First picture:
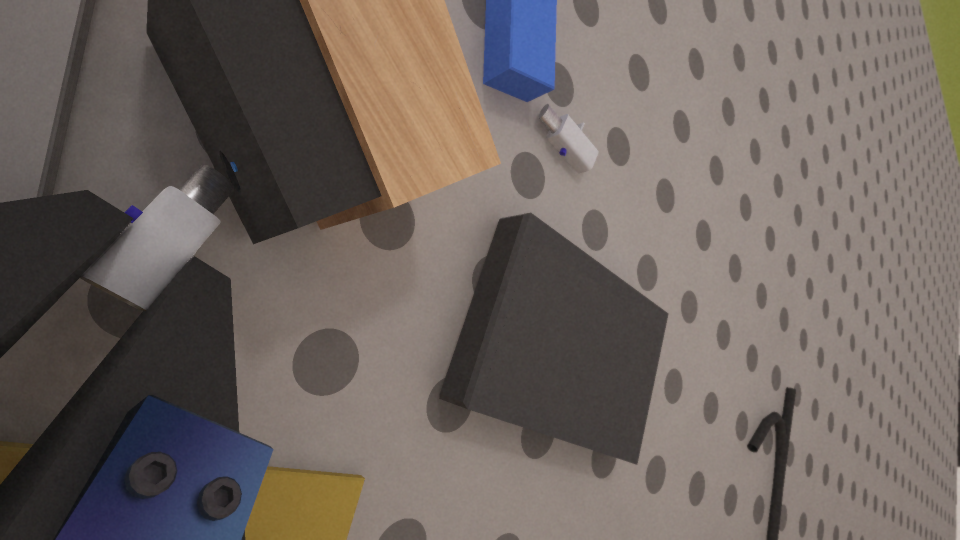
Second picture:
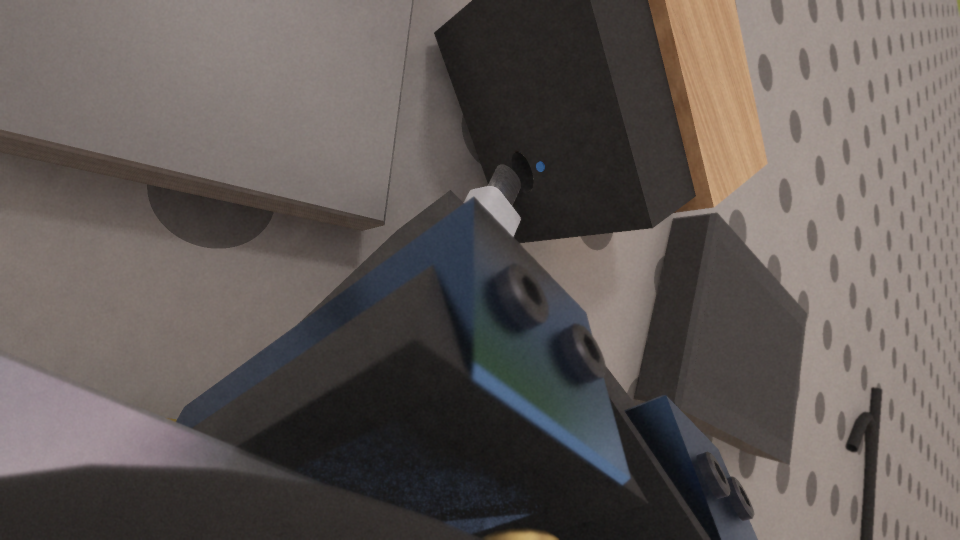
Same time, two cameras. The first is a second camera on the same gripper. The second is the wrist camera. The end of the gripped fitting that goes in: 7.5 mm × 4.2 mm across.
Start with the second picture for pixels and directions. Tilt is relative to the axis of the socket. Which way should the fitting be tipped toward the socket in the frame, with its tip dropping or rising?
dropping
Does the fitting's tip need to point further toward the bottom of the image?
Yes
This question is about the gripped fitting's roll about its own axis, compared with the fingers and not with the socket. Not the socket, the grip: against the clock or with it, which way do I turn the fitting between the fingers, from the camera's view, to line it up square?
against
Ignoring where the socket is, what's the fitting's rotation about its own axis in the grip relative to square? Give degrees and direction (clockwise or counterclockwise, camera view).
6° clockwise
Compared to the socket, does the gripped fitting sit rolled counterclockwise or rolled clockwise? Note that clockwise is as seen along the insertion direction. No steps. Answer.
clockwise
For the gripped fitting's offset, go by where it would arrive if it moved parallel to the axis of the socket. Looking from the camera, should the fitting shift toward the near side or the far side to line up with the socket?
Near side
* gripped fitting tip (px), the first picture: x=219, y=176
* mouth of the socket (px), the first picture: x=230, y=172
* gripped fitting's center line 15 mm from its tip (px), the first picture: x=170, y=231
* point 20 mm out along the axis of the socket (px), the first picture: x=118, y=204
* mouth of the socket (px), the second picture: x=521, y=172
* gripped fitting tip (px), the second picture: x=509, y=176
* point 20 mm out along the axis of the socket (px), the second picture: x=450, y=204
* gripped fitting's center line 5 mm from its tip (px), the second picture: x=501, y=194
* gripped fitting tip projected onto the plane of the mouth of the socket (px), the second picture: x=515, y=174
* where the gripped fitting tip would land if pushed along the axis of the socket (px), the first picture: x=228, y=174
